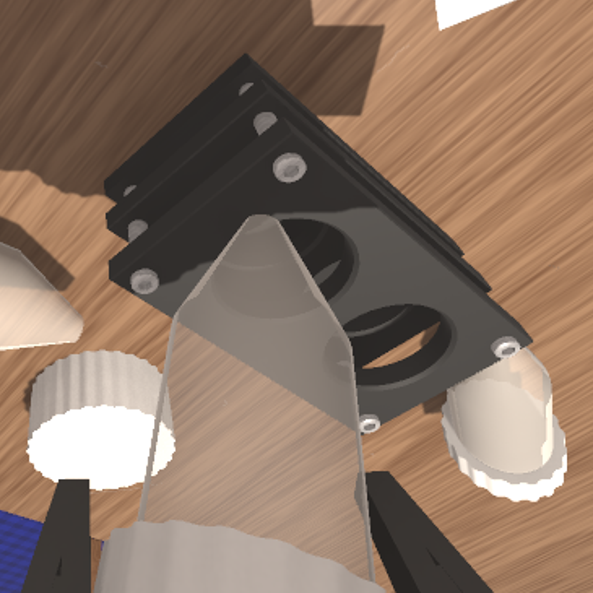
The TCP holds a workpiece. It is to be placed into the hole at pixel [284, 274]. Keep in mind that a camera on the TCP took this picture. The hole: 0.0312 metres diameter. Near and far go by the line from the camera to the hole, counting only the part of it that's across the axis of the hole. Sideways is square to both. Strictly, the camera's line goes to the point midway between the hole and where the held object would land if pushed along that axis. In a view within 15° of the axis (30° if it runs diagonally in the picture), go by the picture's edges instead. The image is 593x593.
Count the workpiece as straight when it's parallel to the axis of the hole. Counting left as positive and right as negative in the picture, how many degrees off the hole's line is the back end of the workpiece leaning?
17.5°
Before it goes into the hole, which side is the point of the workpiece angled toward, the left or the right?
It's angled toward the right.
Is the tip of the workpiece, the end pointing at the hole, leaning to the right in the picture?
Yes
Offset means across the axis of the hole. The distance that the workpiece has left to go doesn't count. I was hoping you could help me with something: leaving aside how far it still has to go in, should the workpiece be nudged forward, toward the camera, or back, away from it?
back
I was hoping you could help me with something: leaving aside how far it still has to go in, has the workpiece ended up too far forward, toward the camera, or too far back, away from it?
forward
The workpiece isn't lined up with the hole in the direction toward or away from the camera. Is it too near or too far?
Too near
